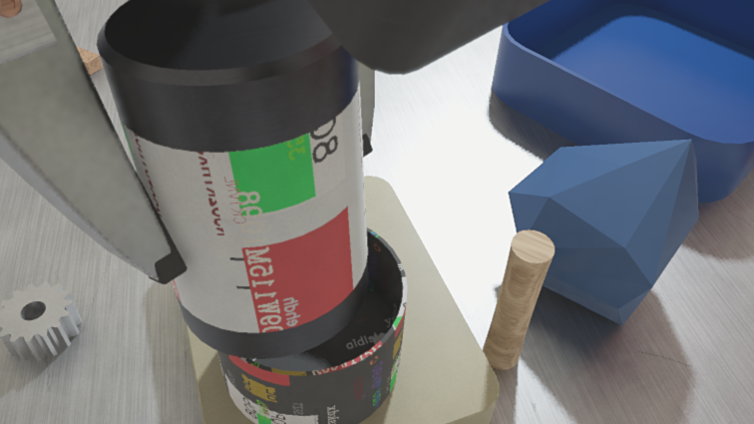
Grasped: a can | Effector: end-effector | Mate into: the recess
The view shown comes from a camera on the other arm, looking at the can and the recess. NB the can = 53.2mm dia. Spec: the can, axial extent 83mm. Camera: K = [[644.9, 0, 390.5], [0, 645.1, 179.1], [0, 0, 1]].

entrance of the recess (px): (308, 285)
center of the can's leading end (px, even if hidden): (276, 286)
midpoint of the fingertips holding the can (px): (272, 209)
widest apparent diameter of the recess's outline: 193 px
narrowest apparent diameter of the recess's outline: 153 px
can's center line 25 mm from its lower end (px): (265, 221)
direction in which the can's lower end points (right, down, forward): [0.01, 0.79, 0.62]
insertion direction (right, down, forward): [-0.05, 0.73, 0.69]
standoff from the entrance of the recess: 3.3 mm
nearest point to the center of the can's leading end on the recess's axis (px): (307, 278)
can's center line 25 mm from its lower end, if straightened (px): (269, 227)
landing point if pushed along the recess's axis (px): (277, 293)
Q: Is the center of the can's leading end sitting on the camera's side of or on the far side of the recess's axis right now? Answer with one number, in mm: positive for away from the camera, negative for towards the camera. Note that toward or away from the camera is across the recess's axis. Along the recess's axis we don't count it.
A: -1.4
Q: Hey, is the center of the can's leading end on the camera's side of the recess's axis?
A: yes
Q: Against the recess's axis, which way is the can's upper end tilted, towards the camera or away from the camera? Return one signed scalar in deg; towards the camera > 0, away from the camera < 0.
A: -6
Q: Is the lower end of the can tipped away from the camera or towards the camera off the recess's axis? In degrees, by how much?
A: 6° towards
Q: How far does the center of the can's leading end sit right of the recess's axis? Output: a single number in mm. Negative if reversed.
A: -9.1
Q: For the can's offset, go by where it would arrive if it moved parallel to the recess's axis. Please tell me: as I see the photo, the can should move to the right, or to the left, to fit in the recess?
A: To the right
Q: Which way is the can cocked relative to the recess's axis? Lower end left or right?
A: right
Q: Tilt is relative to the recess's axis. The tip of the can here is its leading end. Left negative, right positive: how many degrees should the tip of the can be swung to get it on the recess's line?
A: -2°
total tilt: 6°
